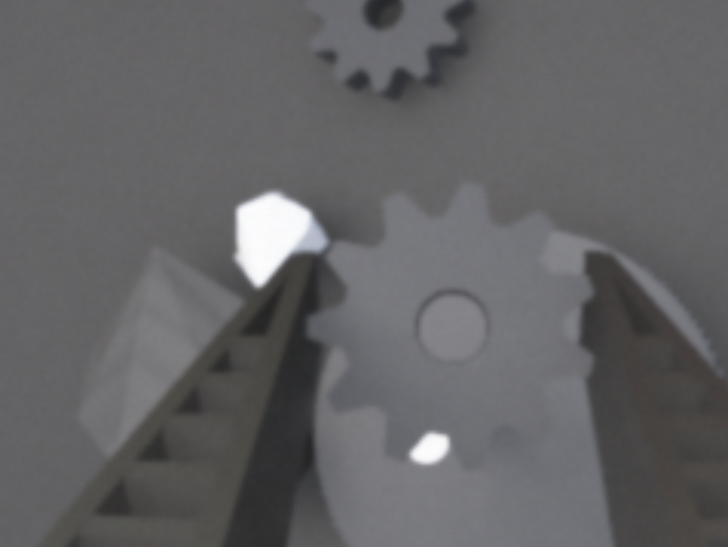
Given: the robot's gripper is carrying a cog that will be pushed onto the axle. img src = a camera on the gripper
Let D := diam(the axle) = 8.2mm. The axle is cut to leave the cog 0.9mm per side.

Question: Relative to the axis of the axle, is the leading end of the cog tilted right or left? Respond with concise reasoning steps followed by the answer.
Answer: Leading end at (452, 328)
10 mm back along its center line: (452, 326)
If it were straight, that would be at (433, 329)
The difference has a component of 18.4 px right
At about 7.06 px/mm, that's 18.4 / 7.06 = 2.6 mm
Its tail end leans asin(2.6 / 10) = 15° that way, so its leading end points left
Answer: Left

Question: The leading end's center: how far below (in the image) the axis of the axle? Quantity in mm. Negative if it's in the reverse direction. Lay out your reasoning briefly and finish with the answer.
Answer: Leading end at (452, 328), axle at (425, 438)
Gap along the axis ≈ 32.7 mm
Pushed straight on, it lands at (500, 326)
Its miss has a component of 113.7 px up in the image
Scale that way ≈ 5.57 px/mm
Offset = 113.7 / 5.57 = 20.4 mm
Answer: -20.4
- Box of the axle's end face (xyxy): [404, 416, 447, 460]
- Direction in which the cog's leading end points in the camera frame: [0.00, 0.04, 1.00]
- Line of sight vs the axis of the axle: 18°
